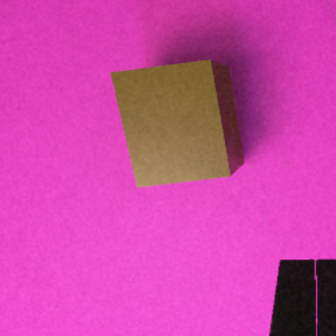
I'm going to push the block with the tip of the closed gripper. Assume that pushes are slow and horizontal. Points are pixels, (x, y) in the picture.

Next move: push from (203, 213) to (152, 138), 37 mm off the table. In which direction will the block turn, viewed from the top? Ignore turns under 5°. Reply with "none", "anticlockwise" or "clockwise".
clockwise
